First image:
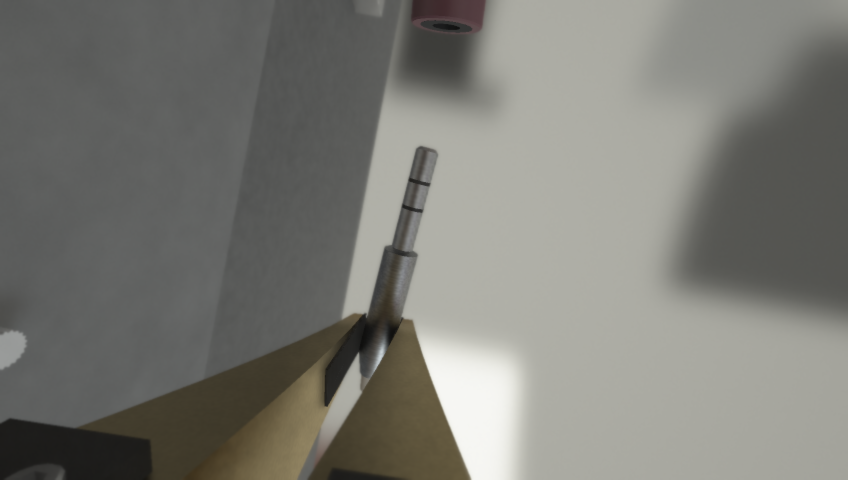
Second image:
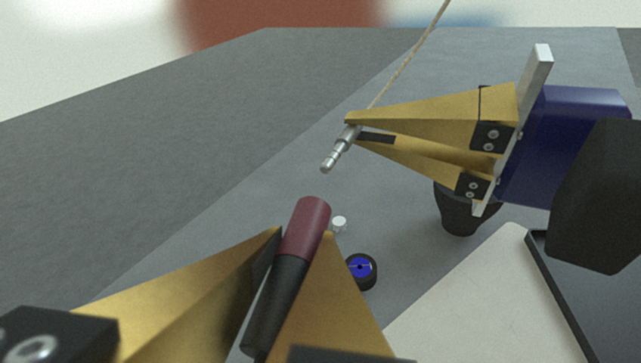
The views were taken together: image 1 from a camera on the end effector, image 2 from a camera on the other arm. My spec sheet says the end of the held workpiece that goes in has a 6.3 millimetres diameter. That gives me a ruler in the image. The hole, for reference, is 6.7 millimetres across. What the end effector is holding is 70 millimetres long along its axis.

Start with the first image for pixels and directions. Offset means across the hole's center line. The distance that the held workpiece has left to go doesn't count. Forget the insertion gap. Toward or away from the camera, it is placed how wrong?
Too far away from the camera
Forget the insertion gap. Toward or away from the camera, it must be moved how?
Toward the camera
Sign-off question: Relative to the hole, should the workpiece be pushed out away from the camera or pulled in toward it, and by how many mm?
In toward the camera, 2.4 mm
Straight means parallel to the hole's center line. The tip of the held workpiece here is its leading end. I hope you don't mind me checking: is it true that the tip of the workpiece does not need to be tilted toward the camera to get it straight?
No
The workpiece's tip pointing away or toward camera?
away
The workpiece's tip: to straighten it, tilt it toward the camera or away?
Toward, by 7°.
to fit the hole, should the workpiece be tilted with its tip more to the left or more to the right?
left
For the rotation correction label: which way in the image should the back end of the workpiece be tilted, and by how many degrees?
Right, 9°
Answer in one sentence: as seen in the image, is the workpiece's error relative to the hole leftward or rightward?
Its error is leftward.
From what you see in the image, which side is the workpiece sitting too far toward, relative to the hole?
The left
